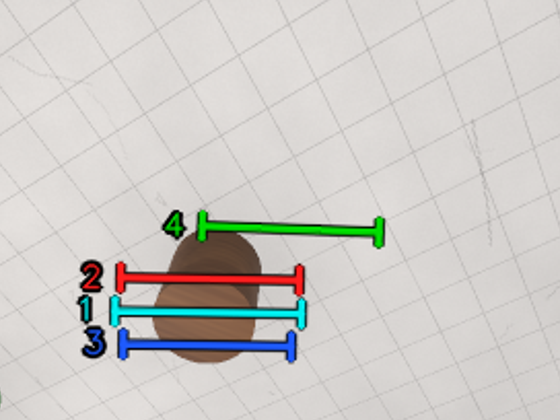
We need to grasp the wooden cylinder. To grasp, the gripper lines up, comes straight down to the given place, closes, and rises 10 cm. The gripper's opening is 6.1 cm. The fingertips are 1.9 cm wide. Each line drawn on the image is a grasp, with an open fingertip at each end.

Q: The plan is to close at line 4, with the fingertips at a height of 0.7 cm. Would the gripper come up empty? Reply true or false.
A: true
